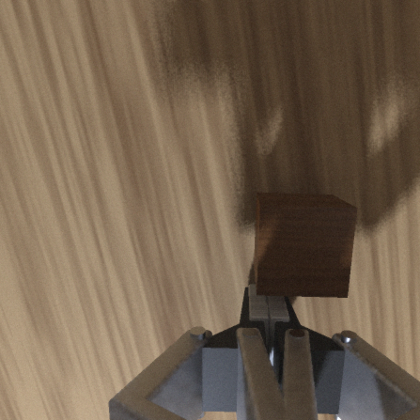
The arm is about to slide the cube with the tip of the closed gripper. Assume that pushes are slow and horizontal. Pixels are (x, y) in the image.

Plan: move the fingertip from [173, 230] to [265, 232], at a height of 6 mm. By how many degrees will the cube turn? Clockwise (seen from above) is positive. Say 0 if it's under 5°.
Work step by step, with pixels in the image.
In the image, it goes mostly right.
The center of mass is at [297, 240]. Projected to the push's height, it's at [294, 233].
The push's line passes through the center of mass.
Pushing right, through the center of mass, slides it with almost no turn.
Answer: 0
